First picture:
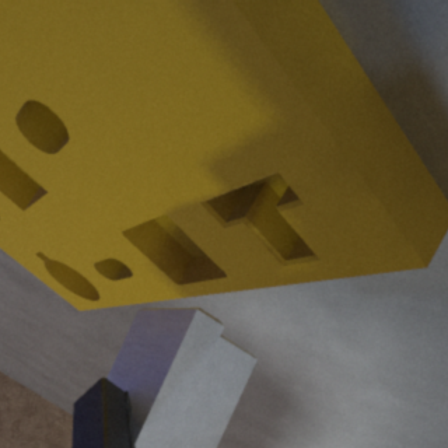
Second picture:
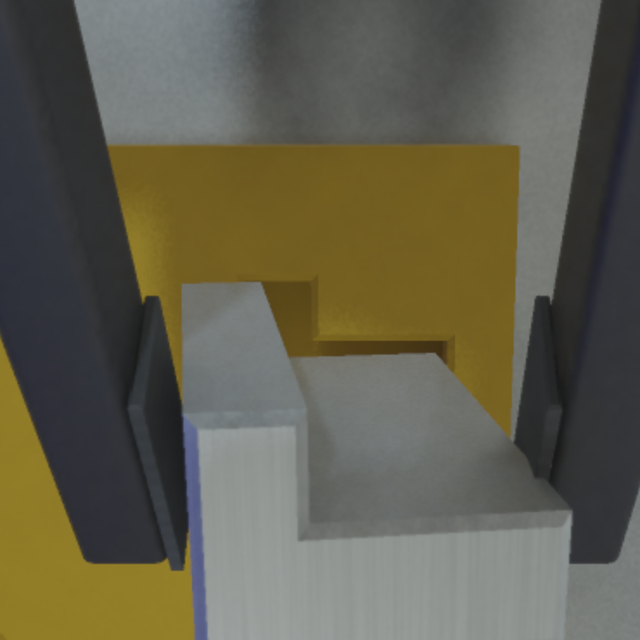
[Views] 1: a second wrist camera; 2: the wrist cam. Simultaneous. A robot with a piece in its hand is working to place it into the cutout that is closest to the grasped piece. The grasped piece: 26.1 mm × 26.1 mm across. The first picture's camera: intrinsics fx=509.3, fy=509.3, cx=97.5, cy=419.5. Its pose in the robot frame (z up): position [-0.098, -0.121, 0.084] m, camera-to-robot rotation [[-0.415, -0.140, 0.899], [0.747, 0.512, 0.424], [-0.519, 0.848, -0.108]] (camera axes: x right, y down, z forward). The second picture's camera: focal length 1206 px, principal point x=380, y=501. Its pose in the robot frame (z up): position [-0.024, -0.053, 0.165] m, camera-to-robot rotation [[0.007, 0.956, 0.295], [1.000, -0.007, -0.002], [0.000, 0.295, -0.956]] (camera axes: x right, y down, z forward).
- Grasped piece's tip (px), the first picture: x=207, y=331
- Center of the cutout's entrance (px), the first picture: x=269, y=227
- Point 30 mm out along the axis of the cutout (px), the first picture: x=211, y=323
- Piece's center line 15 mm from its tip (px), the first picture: x=181, y=388
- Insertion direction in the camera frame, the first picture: [0.52, -0.85, 0.11]
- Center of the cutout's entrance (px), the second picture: x=347, y=382
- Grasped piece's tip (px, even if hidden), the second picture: x=312, y=402
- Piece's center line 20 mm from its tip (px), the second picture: x=334, y=460
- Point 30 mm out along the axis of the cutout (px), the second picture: x=340, y=436
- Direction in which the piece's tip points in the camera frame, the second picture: [-0.15, -0.34, 0.93]
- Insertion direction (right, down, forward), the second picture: [0.00, -0.29, 0.96]
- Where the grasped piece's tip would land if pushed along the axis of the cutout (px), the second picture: x=326, y=346
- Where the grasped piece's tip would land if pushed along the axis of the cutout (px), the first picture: x=276, y=216
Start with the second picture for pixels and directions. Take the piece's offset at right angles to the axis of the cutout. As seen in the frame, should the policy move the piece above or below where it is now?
Below
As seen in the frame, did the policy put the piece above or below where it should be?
Above
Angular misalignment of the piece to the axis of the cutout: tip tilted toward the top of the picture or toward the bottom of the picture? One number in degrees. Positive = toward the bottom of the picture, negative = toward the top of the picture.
-3
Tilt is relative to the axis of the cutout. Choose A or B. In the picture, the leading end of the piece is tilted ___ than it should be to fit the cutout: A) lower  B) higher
B
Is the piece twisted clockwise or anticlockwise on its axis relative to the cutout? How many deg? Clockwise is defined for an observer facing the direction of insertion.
0°
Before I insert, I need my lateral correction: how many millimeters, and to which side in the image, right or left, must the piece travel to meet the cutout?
2.8 mm, right
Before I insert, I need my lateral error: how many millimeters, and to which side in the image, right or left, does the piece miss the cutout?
2.8 mm, left
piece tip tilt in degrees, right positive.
-9
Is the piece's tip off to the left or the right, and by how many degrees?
The left, 9°
